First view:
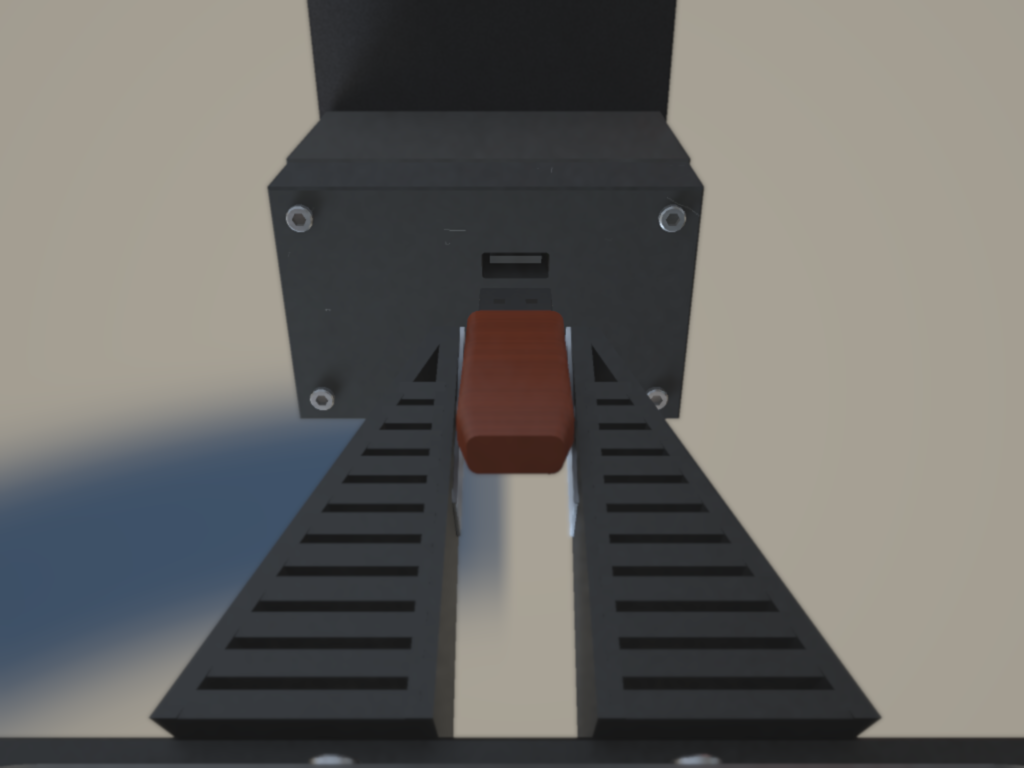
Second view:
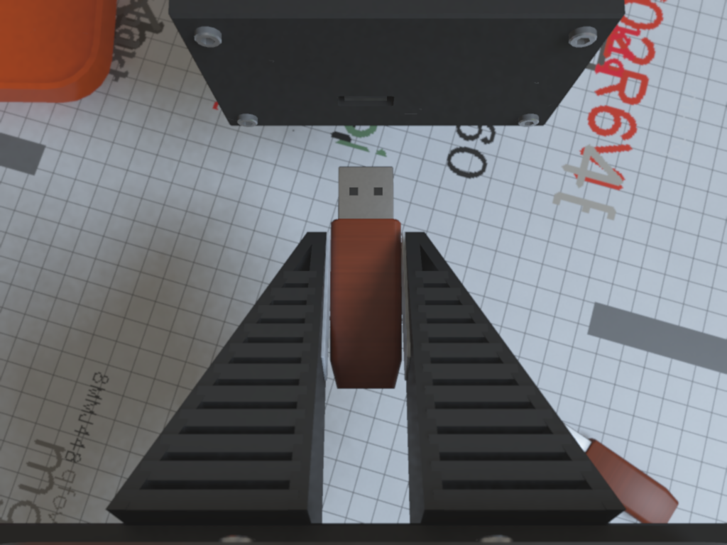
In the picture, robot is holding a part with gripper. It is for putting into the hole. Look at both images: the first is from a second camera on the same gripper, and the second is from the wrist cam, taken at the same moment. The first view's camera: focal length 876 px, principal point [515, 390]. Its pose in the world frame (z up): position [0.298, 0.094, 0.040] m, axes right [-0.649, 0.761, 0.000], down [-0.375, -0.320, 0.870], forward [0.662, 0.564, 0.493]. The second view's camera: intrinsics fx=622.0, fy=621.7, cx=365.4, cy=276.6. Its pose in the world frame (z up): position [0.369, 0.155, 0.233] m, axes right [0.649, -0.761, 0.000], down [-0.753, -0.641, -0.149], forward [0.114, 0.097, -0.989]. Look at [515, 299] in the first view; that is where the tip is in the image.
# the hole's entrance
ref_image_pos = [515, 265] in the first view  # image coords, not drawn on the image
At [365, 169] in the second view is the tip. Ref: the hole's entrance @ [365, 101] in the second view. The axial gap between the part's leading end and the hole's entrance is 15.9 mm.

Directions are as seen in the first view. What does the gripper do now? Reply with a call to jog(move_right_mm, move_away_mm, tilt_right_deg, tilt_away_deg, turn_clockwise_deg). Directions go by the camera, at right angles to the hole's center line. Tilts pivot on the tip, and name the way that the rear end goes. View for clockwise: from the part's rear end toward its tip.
jog(0.0, 0.0, 0, 0, 0)
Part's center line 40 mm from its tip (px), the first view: [515, 422]
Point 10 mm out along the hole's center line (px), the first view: [515, 286]
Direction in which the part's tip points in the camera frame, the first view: [0.00, -0.49, 0.87]
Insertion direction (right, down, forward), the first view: [0.00, -0.49, 0.87]
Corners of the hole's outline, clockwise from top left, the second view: [337, 96], [394, 96], [393, 106], [338, 106]
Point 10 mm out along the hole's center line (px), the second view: [365, 143]
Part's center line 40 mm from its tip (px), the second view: [365, 351]
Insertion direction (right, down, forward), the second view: [0.00, -0.99, 0.15]
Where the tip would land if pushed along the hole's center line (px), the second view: [365, 101]
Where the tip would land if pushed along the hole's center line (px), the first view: [515, 265]
